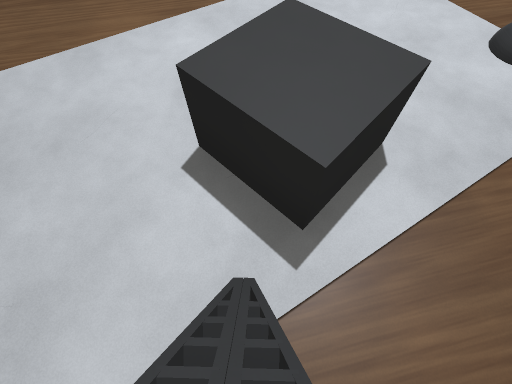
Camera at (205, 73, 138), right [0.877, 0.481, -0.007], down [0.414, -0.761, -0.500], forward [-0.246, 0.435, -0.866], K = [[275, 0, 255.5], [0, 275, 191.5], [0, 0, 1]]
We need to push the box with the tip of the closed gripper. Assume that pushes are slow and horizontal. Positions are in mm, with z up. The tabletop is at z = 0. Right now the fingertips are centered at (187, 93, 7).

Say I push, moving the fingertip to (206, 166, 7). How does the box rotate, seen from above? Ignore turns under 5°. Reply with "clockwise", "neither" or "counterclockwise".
counterclockwise
